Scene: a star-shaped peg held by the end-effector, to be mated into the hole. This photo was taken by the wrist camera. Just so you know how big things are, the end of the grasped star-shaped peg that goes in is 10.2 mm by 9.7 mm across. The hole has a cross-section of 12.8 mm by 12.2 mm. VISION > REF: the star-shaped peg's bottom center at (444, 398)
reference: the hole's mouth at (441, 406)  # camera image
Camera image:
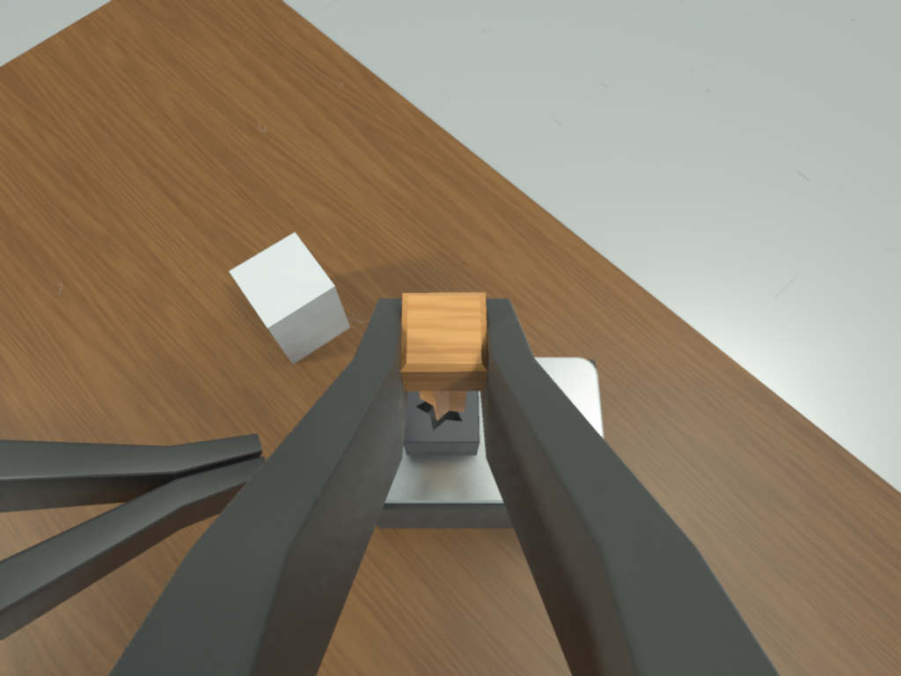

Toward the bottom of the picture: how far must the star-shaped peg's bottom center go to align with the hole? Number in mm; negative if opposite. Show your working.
Bottom at (444, 398), hole at (441, 406)
Gap along the axis ≈ 23.5 mm
Pushed straight in, it lands at (444, 424)
Its miss has a component of 17.3 px toward the bottom of the picture
Scale that way ≈ 3.78 px/mm
Offset = 17.3 / 3.78 = 4.6 mm
=> -4.6
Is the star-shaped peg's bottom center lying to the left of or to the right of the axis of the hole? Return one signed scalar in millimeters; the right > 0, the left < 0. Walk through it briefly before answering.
Bottom at (444, 398), hole at (441, 406)
Gap along the axis ≈ 23.5 mm
Pushed straight in, it lands at (444, 424)
Its miss has a component of 3.2 px to the right
Scale that way ≈ 3.87 px/mm
Offset = 3.2 / 3.87 = 0.8 mm
=> +0.8
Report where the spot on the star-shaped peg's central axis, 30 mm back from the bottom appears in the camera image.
(444, 350)
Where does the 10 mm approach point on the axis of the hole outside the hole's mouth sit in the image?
(441, 395)
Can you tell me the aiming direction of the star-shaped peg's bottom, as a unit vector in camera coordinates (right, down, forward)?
[0.00, 0.37, 0.93]
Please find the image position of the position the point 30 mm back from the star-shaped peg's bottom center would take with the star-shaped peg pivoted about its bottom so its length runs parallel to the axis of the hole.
(444, 349)
